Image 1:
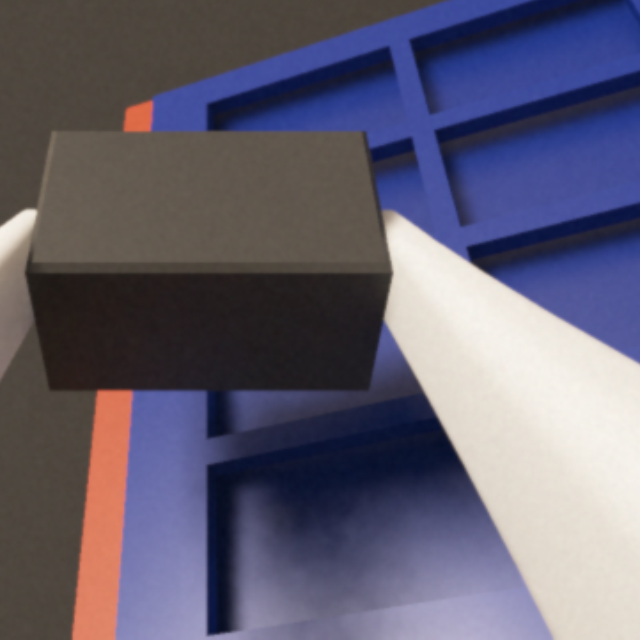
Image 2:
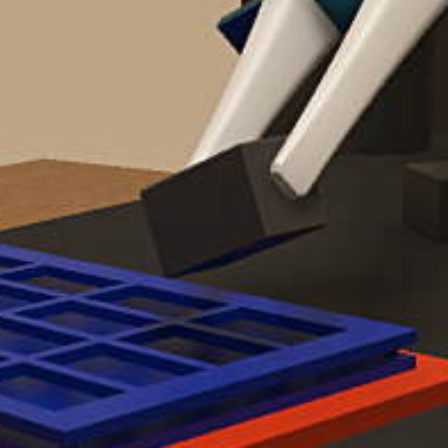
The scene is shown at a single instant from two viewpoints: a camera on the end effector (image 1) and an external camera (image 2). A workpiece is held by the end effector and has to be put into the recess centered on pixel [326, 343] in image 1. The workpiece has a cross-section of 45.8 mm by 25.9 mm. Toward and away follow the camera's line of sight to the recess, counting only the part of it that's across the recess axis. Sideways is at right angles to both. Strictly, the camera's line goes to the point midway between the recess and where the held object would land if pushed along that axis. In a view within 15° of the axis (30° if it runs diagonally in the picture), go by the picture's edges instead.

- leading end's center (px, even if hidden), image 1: (209, 319)
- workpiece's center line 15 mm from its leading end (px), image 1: (209, 256)
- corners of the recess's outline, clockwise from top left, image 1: (206, 312), (440, 253), (472, 381), (206, 439)
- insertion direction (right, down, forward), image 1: [0.39, 0.69, 0.61]
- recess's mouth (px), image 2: (195, 343)
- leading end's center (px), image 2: (244, 253)
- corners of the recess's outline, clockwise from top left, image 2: (112, 339), (174, 323), (281, 348), (219, 366)
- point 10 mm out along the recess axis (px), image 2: (195, 311)
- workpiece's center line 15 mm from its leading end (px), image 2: (230, 205)
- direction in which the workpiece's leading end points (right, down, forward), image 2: [0.29, 0.96, 0.05]
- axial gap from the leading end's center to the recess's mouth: 27.7 mm
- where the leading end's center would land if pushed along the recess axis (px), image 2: (244, 343)
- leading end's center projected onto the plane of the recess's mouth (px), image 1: (271, 407)
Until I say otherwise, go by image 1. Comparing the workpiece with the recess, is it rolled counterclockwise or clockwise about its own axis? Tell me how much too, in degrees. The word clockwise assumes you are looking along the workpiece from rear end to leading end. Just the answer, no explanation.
0°
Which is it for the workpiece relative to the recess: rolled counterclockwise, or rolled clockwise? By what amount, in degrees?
0°
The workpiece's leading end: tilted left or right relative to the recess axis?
left
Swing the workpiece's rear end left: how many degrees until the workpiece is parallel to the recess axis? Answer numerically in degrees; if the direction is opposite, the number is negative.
21
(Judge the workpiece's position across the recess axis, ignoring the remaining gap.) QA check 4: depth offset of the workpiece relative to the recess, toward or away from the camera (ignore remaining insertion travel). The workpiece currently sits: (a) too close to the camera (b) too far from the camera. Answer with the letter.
a
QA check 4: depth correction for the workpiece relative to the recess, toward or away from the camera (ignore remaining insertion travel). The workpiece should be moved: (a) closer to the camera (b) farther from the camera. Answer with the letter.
b
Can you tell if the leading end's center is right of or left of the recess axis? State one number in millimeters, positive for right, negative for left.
-14.1
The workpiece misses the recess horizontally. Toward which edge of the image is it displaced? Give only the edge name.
left
